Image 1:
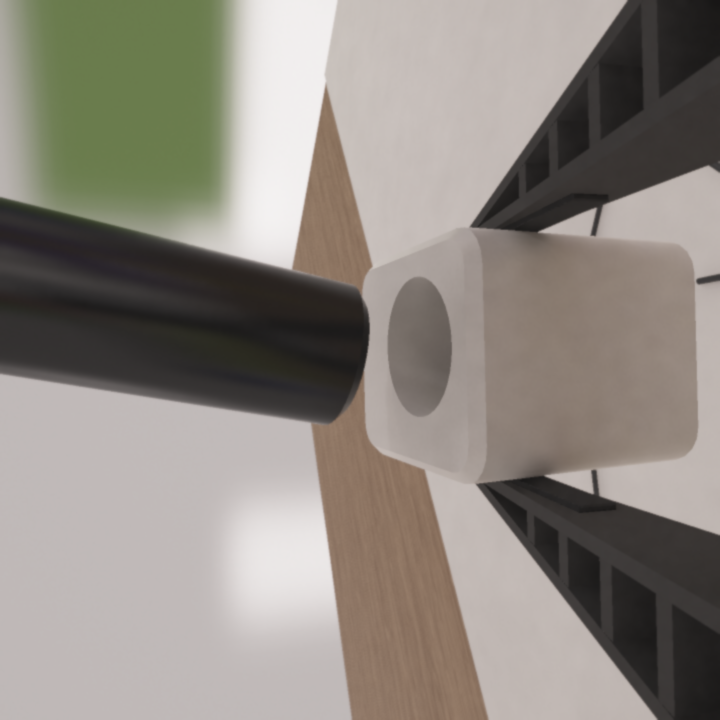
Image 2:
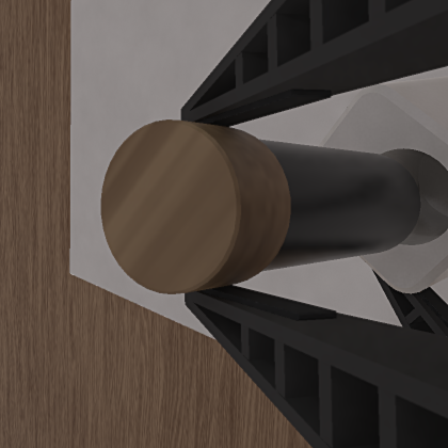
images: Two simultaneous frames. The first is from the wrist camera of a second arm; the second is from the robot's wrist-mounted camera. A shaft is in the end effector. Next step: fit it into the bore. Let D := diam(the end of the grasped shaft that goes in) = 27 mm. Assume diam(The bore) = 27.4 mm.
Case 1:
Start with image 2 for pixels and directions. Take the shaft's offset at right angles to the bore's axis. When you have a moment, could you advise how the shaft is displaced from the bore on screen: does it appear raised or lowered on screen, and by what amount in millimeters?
Raised, 1.5 mm
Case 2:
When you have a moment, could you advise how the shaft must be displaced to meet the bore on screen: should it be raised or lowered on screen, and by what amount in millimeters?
Lowered, 1.5 mm
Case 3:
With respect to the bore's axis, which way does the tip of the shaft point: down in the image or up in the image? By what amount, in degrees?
down, 6.4 degrees
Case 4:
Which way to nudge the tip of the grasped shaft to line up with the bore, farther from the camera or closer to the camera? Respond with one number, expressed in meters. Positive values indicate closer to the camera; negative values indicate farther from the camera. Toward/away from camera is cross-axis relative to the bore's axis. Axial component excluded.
0.0025
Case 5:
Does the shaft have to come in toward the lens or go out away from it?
in
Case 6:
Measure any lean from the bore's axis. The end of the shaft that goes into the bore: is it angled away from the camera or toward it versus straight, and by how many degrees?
Away from the camera, 10.3°
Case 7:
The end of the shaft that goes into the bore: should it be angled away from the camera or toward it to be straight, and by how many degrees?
Toward the camera, 10.3°
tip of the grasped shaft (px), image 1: (345, 356)
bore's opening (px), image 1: (416, 347)
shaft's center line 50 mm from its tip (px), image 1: (56, 297)
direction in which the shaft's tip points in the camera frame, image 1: [0.92, 0.19, 0.34]
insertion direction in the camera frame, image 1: [0.93, -0.02, 0.36]
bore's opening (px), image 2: (404, 197)
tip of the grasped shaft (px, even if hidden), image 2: (367, 203)
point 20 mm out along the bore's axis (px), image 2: (366, 209)
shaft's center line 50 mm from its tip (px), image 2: (275, 204)
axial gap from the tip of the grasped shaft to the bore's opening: 0.0138 m
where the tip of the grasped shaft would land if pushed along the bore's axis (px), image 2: (393, 195)
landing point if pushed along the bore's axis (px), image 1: (410, 354)
